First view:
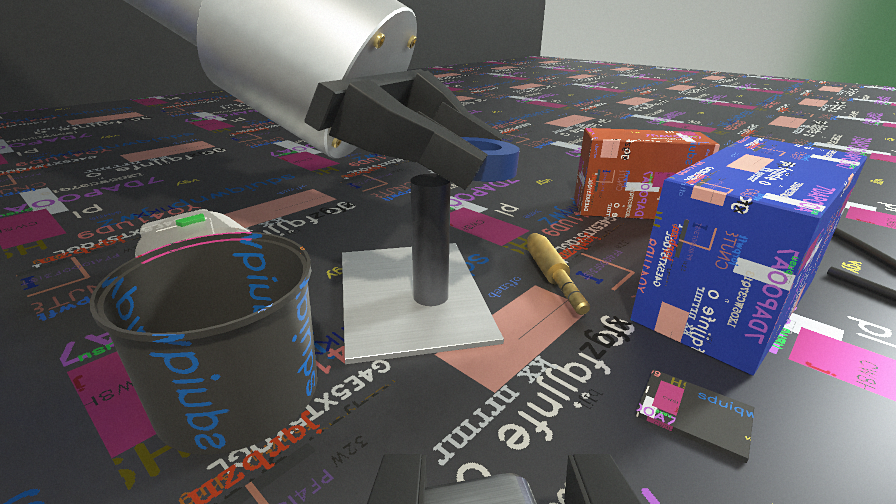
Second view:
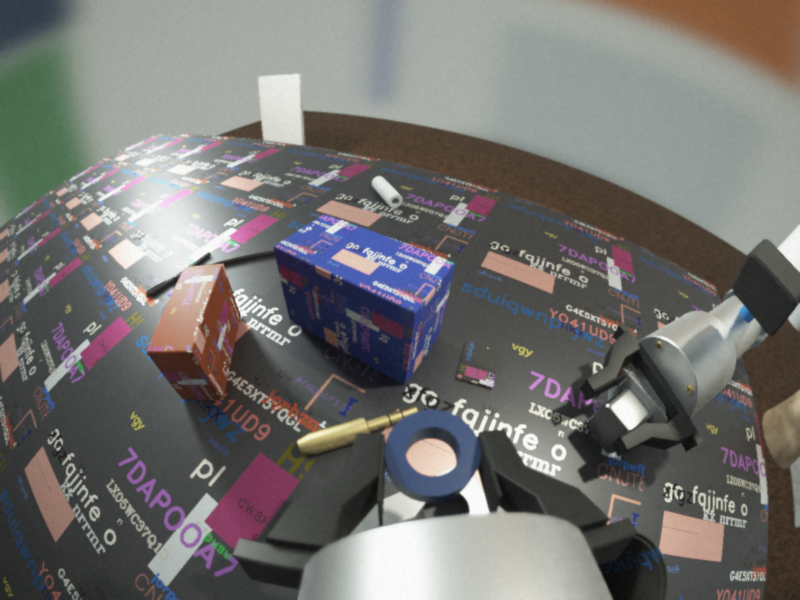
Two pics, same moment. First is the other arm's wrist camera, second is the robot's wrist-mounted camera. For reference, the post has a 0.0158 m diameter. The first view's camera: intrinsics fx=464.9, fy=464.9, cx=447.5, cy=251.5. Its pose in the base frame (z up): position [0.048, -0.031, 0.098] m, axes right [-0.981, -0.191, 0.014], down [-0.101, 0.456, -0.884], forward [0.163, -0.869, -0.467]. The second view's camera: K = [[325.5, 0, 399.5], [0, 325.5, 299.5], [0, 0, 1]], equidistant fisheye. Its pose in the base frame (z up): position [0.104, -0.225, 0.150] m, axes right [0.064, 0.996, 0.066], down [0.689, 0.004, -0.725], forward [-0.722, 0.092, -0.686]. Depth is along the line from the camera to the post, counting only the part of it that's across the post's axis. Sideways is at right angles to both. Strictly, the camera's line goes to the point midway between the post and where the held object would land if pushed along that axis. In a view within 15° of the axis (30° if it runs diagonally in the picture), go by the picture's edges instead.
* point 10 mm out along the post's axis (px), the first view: x=430, y=155
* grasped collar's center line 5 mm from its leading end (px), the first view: x=478, y=158
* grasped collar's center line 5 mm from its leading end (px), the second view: x=431, y=456
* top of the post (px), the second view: x=447, y=510
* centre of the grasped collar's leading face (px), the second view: x=430, y=461
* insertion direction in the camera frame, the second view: [-0.07, 0.72, 0.69]
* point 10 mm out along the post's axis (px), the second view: x=453, y=505
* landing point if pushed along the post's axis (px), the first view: x=476, y=180
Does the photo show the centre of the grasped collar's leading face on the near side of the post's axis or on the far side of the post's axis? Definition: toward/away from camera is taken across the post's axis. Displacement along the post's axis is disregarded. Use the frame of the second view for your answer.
far side
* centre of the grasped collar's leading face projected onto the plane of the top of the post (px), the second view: x=429, y=464
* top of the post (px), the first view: x=430, y=180
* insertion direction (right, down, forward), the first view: [-0.01, 0.88, 0.47]
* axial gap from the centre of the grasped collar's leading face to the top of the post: 3.8 mm
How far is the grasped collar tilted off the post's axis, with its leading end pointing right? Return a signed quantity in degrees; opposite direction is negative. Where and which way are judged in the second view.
4
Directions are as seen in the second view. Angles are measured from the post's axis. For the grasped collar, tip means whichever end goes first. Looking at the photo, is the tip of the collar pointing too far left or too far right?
It's pointing too far right.
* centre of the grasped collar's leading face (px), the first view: x=476, y=170
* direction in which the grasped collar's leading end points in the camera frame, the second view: [0.00, 0.75, 0.66]
